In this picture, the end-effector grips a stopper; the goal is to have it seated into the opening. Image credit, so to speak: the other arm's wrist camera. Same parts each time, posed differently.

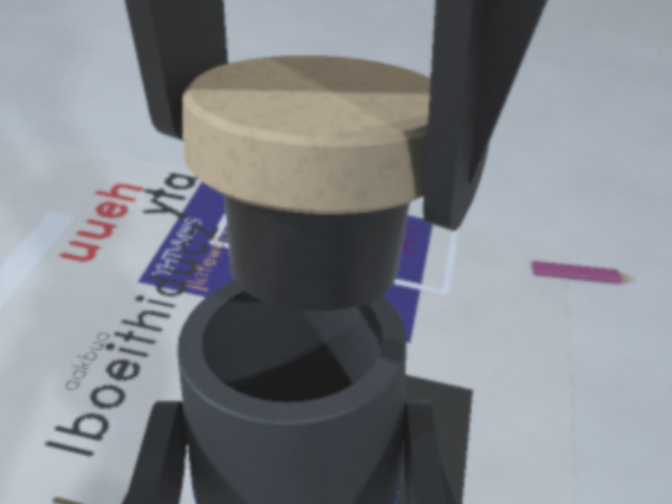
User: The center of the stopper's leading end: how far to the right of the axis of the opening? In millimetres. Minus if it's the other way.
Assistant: +3.9
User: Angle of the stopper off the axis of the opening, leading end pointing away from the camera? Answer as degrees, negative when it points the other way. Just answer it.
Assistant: -8
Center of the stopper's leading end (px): [314, 267]
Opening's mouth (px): [292, 335]

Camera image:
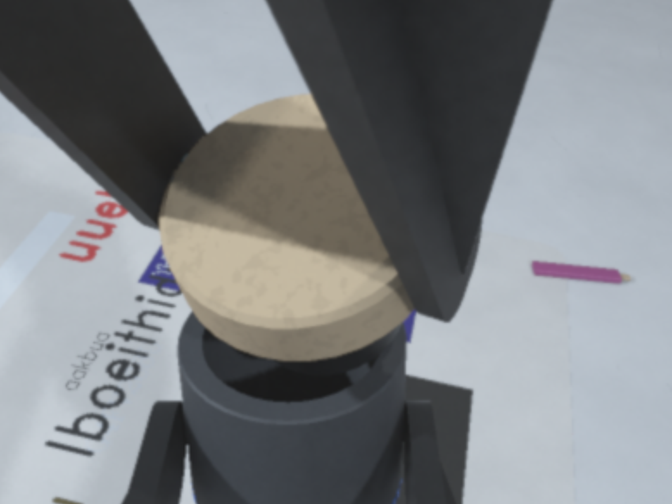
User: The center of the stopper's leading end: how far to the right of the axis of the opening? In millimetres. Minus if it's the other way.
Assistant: +6.0
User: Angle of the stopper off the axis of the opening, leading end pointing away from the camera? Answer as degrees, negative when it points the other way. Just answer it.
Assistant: +21
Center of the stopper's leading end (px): [327, 300]
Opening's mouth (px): [292, 335]

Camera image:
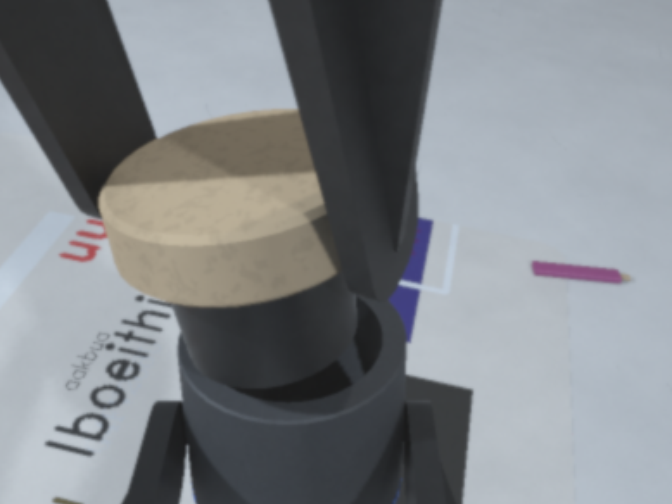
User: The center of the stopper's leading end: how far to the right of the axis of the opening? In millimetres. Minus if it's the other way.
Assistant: -3.2
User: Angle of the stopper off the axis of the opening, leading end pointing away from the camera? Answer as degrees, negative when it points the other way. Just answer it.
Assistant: -5
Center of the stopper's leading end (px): [273, 331]
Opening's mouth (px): [292, 335]

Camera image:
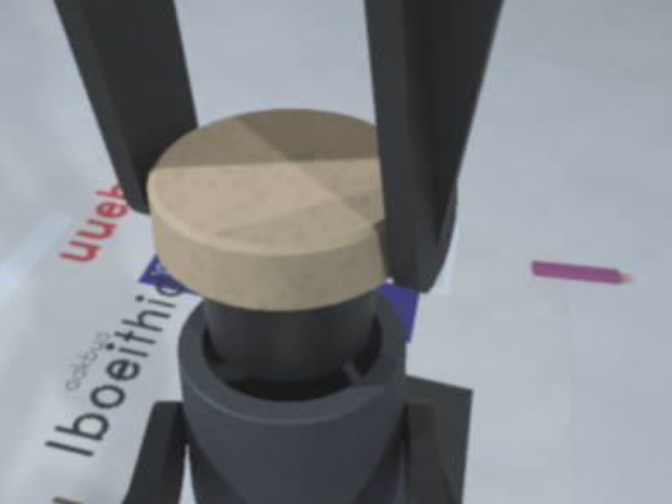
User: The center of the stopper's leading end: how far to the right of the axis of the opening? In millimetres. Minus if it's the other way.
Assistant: -0.2
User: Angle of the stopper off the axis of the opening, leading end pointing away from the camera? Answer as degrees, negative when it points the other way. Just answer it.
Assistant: 0
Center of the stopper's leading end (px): [291, 323]
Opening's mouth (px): [292, 335]
